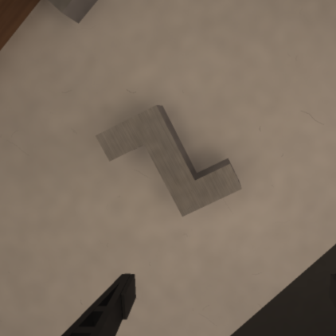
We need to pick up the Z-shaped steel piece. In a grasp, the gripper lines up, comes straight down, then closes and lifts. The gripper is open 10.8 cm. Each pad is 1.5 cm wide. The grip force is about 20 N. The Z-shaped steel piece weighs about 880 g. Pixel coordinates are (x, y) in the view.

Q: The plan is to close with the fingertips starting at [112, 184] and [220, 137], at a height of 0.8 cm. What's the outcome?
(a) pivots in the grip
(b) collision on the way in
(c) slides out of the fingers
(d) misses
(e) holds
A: e
